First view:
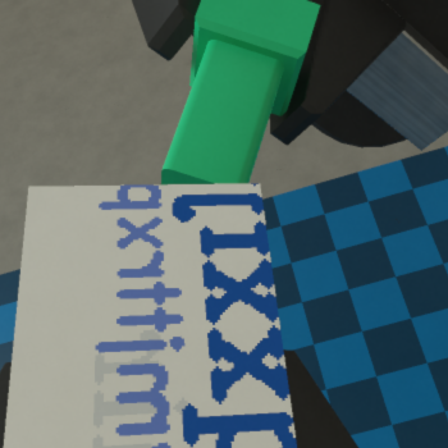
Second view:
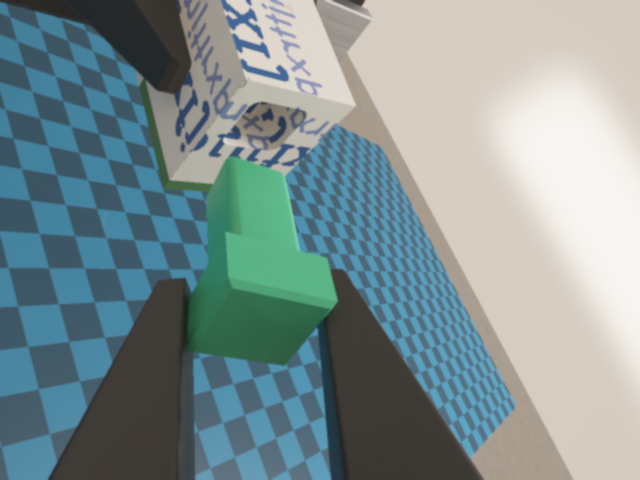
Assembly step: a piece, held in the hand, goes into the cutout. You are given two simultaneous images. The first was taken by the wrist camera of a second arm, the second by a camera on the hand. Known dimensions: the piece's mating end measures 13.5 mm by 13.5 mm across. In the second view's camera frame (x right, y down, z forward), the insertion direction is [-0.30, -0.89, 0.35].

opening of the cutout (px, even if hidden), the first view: [165, 242]
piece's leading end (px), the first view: [200, 198]
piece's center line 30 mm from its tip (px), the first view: [249, 52]
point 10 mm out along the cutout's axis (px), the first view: [163, 190]
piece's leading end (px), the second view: [245, 188]
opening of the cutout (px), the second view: [265, 127]
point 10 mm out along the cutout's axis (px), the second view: [278, 165]
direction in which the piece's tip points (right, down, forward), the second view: [-0.17, -0.69, 0.70]
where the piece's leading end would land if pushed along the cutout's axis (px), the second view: [230, 138]
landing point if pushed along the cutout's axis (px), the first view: [205, 263]

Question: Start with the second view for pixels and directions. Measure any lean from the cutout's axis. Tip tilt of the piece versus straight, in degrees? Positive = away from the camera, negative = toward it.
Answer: +24°

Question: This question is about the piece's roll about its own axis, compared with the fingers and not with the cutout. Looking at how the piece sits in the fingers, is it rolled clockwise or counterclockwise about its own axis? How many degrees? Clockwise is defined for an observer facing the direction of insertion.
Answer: clockwise, 26°

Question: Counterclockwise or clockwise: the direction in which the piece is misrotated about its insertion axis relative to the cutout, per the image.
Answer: counterclockwise

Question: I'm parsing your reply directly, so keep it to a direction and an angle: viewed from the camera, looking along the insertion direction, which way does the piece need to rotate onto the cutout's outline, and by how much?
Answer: clockwise 4°

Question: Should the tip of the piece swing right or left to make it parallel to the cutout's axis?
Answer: left

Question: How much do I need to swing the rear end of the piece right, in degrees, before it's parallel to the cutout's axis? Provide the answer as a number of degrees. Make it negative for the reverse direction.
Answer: 5

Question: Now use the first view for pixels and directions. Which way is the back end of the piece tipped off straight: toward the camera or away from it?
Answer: The back end is tipped toward the camera.

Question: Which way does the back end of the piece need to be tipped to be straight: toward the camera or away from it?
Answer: The back end needs to be tipped away from the camera.
